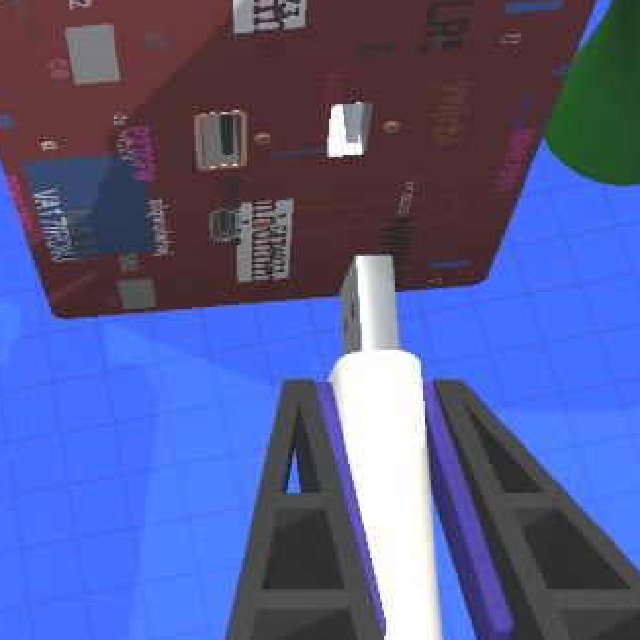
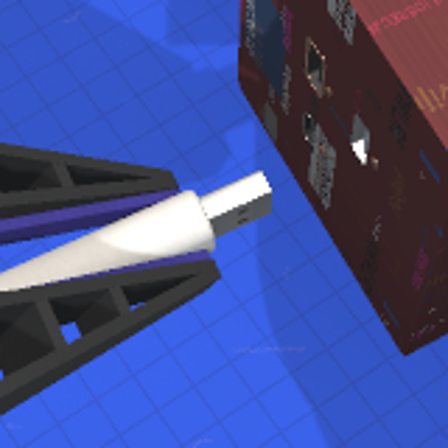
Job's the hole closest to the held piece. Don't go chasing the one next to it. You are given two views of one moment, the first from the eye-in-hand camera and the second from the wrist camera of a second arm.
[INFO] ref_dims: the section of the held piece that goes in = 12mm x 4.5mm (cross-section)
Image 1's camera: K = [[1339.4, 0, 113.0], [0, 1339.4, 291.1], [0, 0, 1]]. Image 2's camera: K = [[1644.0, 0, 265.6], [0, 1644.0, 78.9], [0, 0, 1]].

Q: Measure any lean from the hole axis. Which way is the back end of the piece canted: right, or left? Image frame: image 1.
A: It's canted left.

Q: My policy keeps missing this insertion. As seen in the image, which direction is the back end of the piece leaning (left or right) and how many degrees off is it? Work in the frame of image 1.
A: Left, 4 degrees

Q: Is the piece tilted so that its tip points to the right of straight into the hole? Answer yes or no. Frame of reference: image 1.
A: yes

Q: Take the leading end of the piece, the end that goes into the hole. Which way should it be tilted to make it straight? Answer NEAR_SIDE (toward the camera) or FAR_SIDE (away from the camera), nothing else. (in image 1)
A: FAR_SIDE

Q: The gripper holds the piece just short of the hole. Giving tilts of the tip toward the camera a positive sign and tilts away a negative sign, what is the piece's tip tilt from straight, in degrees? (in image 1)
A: +3°

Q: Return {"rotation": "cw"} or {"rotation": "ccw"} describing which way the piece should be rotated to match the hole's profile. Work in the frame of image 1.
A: {"rotation": "ccw"}

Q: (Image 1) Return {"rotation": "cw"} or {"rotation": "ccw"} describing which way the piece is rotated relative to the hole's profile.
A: {"rotation": "cw"}

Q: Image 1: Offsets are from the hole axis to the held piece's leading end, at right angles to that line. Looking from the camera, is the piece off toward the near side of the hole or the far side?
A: Far side

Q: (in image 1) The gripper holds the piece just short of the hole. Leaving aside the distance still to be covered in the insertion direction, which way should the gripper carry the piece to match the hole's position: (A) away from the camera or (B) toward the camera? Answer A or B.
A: B
